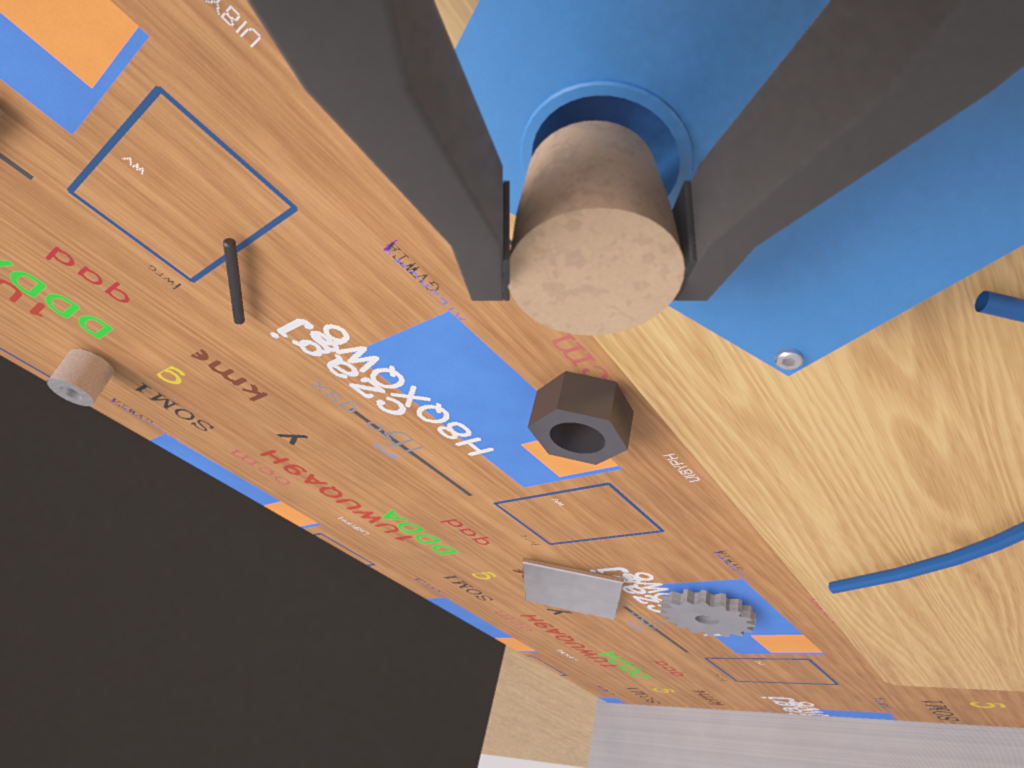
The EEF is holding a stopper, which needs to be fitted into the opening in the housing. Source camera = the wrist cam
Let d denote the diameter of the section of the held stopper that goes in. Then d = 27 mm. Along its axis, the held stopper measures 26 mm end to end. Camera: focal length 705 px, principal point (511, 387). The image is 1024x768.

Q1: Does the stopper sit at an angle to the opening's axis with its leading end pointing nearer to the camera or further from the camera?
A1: Further

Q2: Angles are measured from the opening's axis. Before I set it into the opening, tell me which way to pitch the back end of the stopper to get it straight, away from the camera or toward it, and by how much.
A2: Away from the camera by 2°

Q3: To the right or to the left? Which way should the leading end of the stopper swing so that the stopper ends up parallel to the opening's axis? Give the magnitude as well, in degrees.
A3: Right, 10 deg

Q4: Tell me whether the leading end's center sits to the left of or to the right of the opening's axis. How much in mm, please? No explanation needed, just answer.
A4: Left, 2 mm

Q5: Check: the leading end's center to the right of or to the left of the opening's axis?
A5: Left
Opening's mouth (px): (604, 163)
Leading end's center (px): (590, 177)
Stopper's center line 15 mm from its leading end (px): (592, 232)
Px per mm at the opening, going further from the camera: 4.5
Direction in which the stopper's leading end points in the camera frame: [0.04, -0.80, 0.59]
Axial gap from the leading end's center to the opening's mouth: 5 mm
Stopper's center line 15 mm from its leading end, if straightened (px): (576, 232)
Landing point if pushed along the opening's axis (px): (594, 162)
